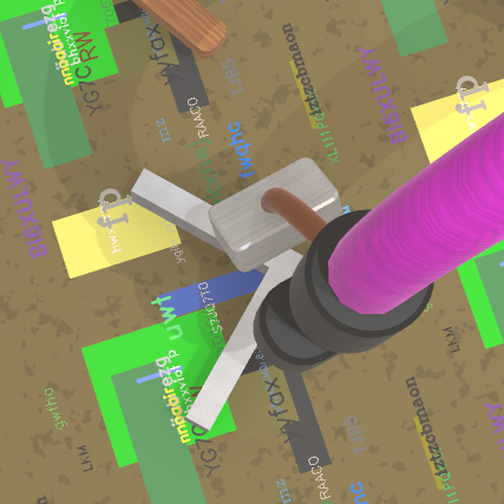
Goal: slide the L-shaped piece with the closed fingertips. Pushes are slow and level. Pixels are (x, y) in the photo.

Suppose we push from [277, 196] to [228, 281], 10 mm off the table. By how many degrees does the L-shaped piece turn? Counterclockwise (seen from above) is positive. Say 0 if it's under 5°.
0
